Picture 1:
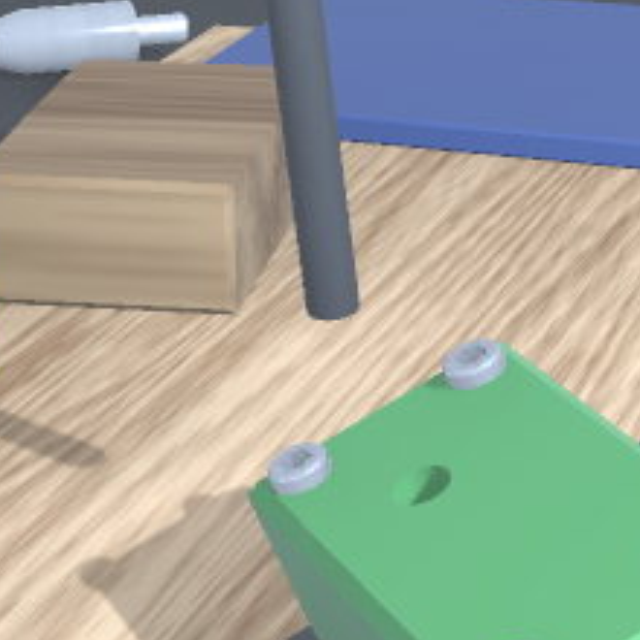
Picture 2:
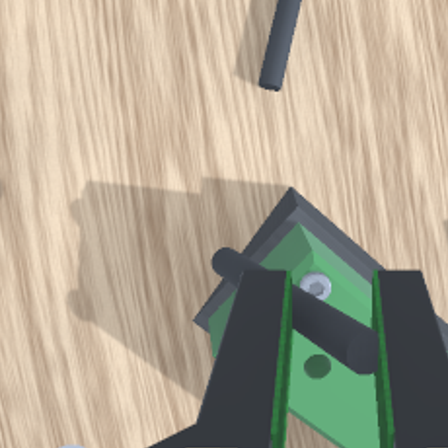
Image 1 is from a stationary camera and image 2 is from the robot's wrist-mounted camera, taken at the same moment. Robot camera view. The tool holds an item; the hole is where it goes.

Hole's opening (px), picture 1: (421, 485)
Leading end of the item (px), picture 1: (333, 308)
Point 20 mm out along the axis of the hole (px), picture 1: (350, 328)
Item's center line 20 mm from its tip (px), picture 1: (312, 147)
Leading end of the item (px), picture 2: (225, 261)
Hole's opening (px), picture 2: (317, 366)
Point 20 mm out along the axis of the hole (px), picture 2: (334, 410)
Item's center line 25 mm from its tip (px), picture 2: (264, 287)
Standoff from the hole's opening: 4.9 mm
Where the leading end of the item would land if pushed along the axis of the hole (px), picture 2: (224, 253)
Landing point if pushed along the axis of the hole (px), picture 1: (349, 343)
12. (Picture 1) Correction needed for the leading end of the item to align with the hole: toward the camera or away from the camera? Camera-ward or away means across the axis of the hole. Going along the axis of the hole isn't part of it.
Toward
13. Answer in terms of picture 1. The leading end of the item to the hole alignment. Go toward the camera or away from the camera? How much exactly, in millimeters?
35.1 mm toward
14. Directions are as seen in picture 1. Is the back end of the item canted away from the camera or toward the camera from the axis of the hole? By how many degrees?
0°
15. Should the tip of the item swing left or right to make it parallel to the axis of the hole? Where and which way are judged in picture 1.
Right
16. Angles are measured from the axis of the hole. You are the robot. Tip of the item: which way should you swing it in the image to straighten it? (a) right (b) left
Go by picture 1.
a
